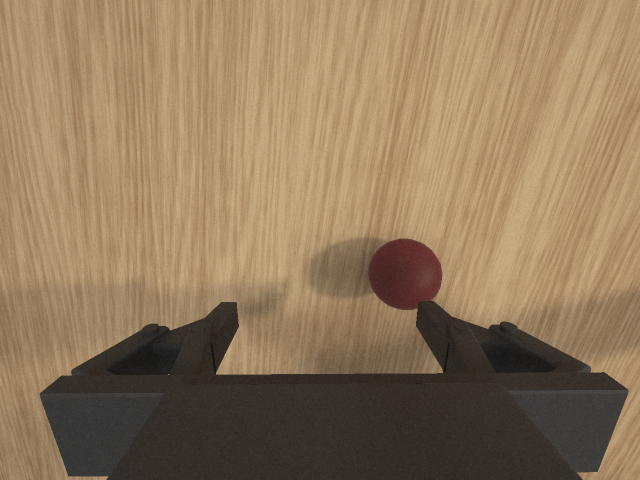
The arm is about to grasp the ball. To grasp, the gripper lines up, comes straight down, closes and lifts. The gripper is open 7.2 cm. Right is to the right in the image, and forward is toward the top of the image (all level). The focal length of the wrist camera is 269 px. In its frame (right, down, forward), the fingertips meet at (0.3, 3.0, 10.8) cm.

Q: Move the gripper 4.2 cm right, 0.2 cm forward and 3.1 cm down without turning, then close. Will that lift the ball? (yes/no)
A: yes

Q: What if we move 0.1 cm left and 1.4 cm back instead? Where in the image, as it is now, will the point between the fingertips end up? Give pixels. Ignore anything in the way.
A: (324, 344)

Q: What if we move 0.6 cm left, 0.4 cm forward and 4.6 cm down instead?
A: (314, 263)

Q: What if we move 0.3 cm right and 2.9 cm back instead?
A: (333, 373)

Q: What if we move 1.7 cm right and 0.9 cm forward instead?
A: (371, 293)

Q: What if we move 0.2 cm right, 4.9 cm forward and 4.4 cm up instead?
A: (348, 214)

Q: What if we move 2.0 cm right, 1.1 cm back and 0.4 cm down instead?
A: (373, 332)

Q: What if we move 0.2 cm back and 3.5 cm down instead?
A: (325, 282)

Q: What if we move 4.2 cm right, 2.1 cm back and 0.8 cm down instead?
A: (419, 345)
